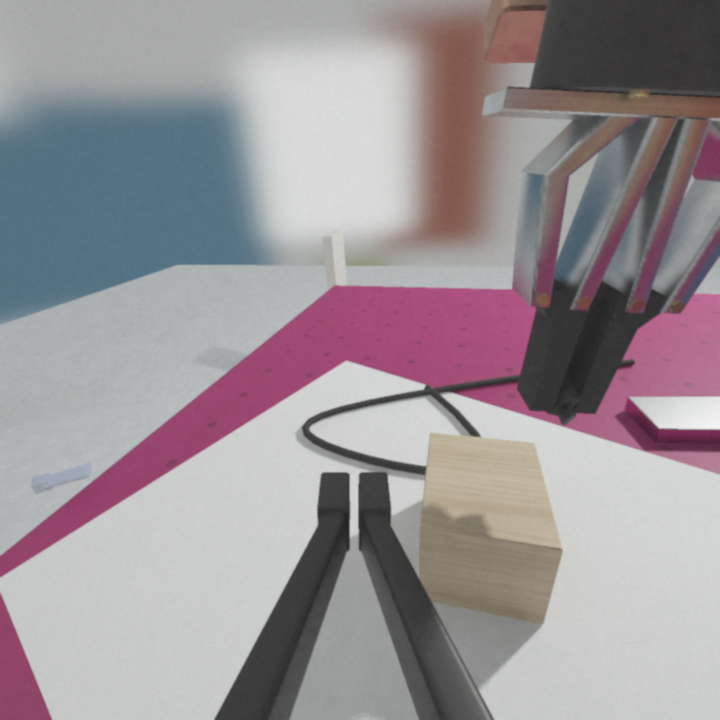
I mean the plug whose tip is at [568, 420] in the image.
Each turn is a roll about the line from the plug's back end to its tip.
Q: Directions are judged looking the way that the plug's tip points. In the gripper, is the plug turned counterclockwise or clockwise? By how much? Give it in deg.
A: 14 deg counterclockwise
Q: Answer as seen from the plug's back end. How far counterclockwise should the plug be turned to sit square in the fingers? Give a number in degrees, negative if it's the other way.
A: -14
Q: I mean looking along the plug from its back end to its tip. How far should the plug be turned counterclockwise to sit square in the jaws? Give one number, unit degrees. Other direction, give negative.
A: -14
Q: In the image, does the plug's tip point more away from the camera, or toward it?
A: toward
